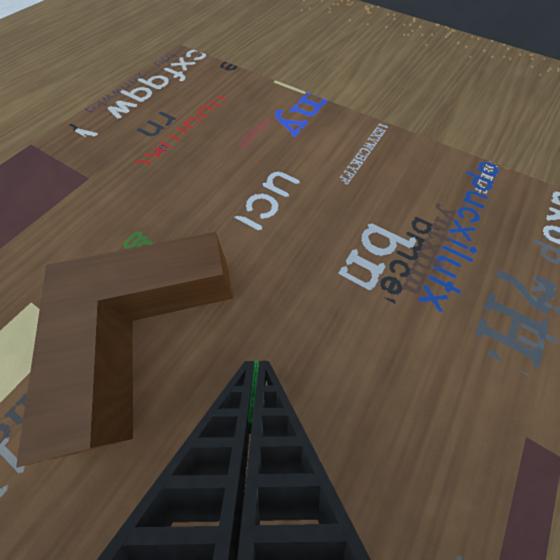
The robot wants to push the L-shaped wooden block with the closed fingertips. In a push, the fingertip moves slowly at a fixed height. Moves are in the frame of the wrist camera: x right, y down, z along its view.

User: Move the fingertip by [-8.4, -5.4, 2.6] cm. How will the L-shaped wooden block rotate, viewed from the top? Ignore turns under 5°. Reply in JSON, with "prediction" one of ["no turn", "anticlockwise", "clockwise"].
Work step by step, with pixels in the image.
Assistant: The push goes from [257, 365] to [104, 249].
In the image, it goes mostly left.
The center of mass is at [125, 319].
The push's line passes above the center of mass.
Pushing left, above the center of mass, turns it counterclockwise.
Answer: {"prediction": "anticlockwise"}

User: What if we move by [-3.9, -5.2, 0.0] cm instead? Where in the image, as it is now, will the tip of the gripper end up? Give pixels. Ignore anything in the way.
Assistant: [169, 246]
